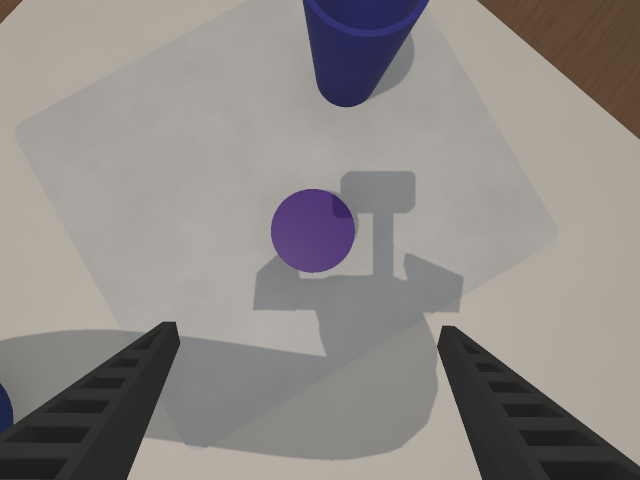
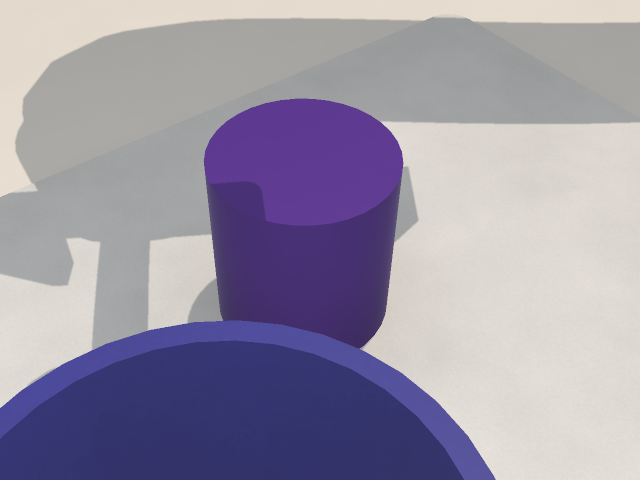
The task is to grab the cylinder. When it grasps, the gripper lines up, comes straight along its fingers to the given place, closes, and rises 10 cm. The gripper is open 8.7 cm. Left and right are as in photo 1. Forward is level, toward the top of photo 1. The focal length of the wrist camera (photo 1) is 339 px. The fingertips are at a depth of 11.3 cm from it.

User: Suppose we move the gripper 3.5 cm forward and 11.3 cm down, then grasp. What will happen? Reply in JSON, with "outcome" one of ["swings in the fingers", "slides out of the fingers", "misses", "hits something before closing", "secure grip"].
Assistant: {"outcome": "secure grip"}

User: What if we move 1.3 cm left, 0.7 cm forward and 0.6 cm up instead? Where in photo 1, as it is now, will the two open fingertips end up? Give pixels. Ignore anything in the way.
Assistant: [127, 314] and [404, 319]

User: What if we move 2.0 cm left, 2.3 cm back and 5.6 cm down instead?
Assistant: [180, 354] and [357, 356]
